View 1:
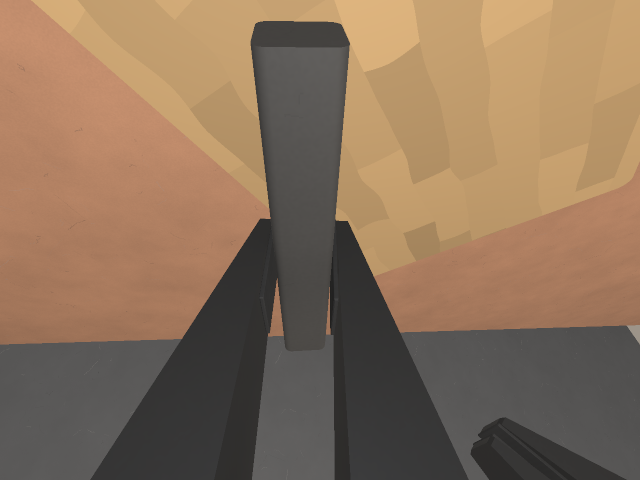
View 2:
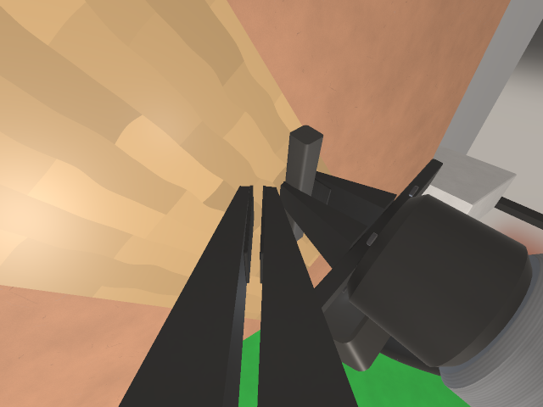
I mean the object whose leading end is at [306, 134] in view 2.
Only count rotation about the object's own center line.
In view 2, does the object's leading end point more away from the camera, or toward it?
toward
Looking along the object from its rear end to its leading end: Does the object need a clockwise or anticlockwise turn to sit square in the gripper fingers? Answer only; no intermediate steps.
clockwise
